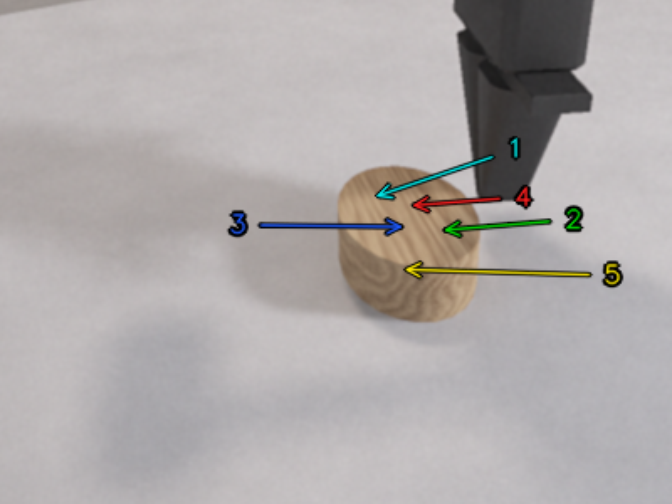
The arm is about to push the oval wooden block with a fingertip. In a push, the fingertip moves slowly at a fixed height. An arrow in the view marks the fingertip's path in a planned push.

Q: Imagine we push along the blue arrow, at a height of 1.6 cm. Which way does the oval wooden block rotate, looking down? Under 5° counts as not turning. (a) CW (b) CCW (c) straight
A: c
